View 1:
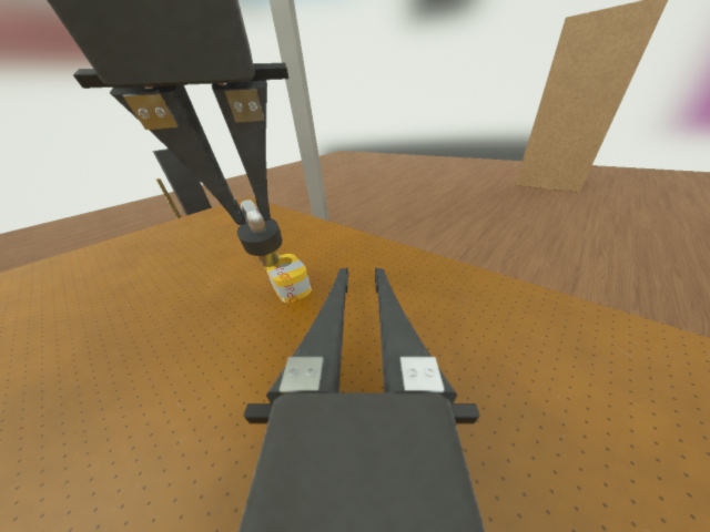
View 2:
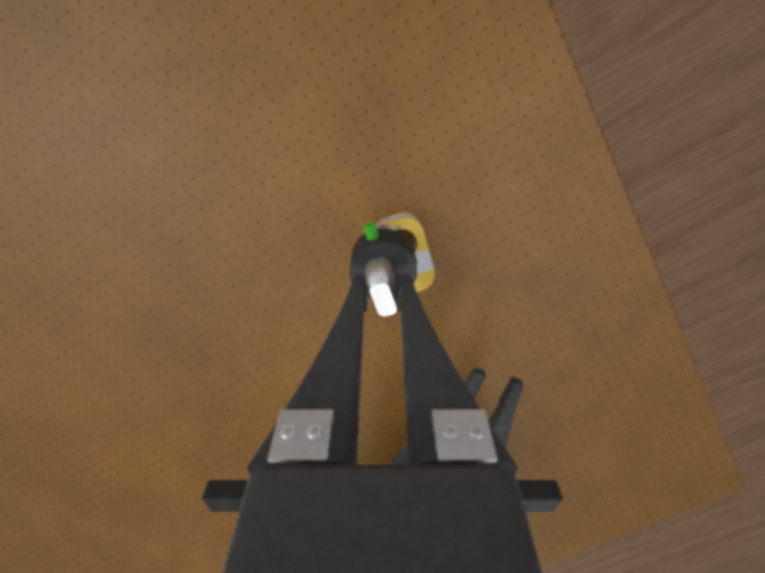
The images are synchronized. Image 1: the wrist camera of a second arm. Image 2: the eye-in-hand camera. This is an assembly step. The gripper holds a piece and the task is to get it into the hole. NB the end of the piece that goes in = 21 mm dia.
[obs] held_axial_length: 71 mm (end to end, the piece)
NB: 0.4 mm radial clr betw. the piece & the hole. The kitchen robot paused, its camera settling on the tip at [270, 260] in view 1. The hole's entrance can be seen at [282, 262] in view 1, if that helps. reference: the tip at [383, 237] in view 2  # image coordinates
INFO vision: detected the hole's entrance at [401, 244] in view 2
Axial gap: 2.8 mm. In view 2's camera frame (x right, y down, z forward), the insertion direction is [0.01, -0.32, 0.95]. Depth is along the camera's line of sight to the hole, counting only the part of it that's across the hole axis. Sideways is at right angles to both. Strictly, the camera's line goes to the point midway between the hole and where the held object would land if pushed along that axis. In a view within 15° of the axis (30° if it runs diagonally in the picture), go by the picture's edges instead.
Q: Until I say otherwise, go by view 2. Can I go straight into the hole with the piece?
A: Not yet. Tilt the piece's rear end 15 degrees toward the top of the picture, pivoting on its tip. Shift the piece 12.5 mm to the right and 5.2 mm toward the bottom of the picture. Then push it straight in.
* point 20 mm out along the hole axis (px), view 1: [277, 246]
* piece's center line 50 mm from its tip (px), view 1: [256, 224]
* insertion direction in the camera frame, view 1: [0.07, 0.81, 0.59]
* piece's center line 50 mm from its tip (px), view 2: [383, 278]
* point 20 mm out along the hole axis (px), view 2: [402, 251]
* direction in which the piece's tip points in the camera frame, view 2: [0.00, -0.56, 0.83]
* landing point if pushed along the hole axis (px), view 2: [383, 237]
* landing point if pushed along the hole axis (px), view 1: [271, 262]
